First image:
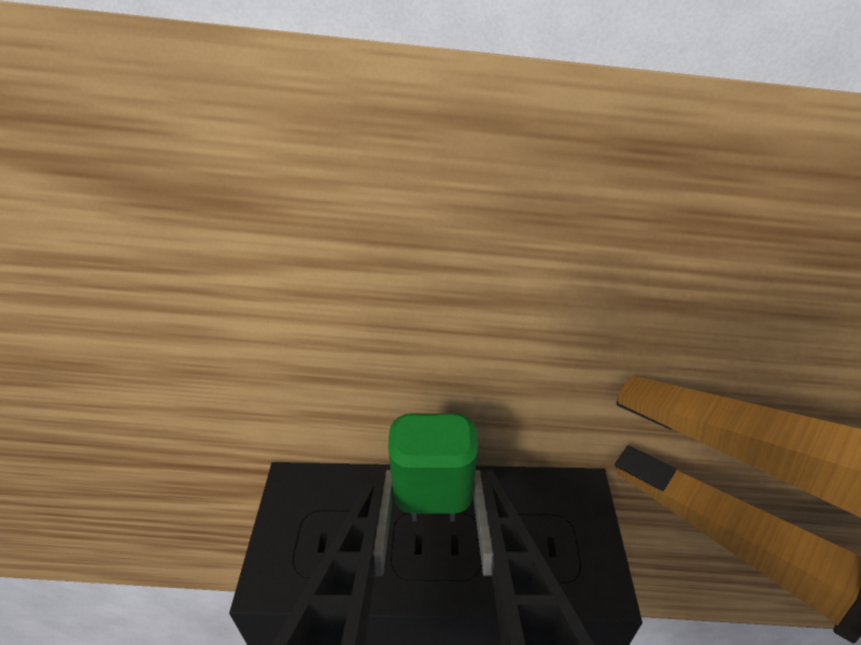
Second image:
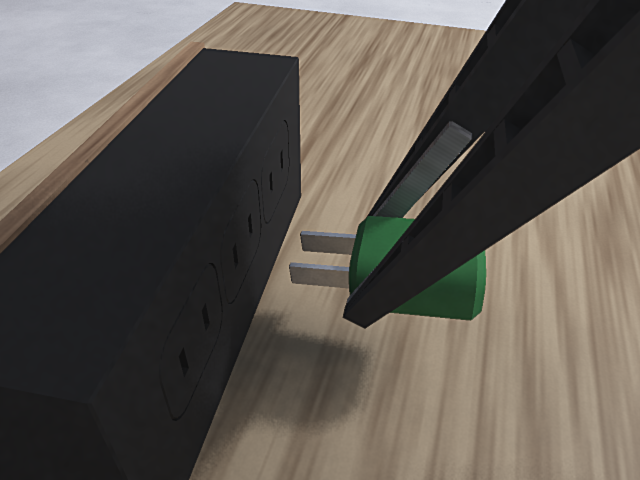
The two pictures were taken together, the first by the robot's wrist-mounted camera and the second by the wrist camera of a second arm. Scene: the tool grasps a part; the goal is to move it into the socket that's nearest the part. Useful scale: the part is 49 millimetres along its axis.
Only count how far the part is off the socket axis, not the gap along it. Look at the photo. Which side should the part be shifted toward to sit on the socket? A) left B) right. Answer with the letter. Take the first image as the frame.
B
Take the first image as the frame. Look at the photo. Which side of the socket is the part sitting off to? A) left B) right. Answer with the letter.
A
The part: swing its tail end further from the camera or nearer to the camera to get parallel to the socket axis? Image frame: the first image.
Further
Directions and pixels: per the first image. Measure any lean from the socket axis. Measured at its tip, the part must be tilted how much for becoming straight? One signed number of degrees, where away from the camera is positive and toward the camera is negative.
-5°
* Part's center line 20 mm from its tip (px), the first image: (433, 484)
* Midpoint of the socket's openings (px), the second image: (243, 240)
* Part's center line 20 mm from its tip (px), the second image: (369, 262)
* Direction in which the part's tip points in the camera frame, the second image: [-0.98, -0.07, 0.20]
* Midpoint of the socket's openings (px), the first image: (436, 544)
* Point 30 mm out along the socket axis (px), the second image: (353, 256)
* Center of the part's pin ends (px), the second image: (296, 256)
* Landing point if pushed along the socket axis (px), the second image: (245, 248)
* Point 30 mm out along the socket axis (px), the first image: (436, 498)
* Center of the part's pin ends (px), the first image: (433, 512)
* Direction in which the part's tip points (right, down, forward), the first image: [0.00, 0.70, 0.72]
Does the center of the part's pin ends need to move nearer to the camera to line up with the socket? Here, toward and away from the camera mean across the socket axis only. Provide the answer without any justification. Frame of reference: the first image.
Yes
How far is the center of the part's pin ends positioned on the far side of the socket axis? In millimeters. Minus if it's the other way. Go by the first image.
4.1
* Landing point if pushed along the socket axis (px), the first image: (433, 533)
